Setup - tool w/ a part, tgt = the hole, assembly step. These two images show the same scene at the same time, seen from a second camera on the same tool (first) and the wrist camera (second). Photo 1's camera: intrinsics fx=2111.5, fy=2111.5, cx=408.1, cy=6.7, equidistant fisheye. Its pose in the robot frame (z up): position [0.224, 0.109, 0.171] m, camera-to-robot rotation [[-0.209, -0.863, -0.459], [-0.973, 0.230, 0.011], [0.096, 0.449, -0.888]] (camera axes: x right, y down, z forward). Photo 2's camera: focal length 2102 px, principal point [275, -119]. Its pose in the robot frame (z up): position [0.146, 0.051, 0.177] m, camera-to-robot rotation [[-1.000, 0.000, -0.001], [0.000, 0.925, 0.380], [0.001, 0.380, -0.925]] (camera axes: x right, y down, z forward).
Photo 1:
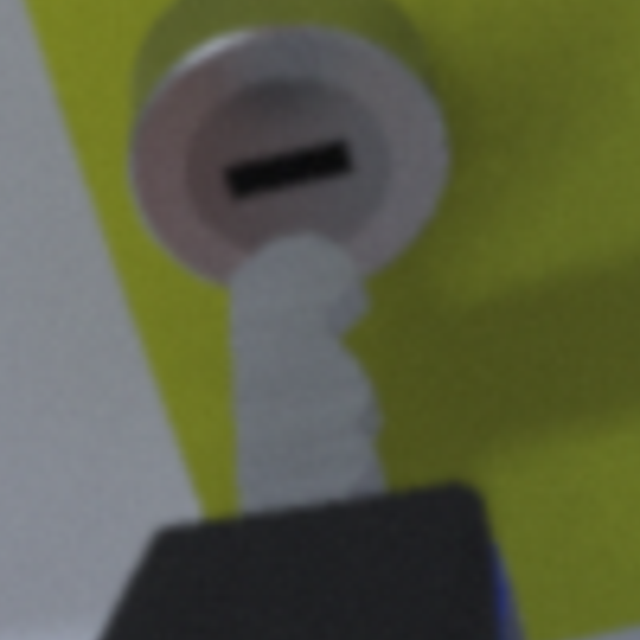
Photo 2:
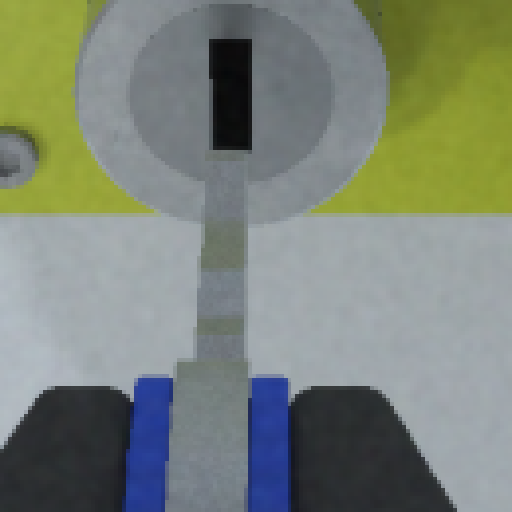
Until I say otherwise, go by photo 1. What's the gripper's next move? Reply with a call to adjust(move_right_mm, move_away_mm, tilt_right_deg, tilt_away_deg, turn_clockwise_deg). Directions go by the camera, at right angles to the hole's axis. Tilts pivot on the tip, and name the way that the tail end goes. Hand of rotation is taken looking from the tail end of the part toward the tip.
adjust(0.0, 0.0, 0, 0, 0)
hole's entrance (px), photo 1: [288, 169]
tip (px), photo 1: [295, 252]
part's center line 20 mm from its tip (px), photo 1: [314, 442]
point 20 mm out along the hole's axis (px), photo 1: [303, 336]
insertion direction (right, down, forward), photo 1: [-0.10, -0.45, 0.89]
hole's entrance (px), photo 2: [230, 95]
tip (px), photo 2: [227, 171]
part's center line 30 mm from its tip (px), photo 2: [216, 458]
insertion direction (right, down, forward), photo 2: [0.00, -0.38, 0.92]
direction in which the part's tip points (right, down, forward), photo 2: [0.00, -0.38, 0.93]
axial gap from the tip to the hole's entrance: 0.0105 m
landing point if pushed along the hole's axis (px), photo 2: [230, 95]
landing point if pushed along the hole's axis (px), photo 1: [288, 169]
